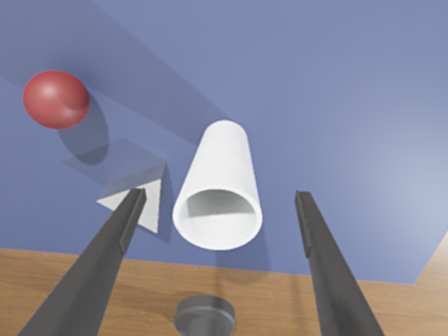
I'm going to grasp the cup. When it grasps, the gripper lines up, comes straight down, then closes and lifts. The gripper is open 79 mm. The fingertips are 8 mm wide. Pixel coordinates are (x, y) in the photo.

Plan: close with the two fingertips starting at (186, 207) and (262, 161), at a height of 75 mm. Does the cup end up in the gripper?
Yes
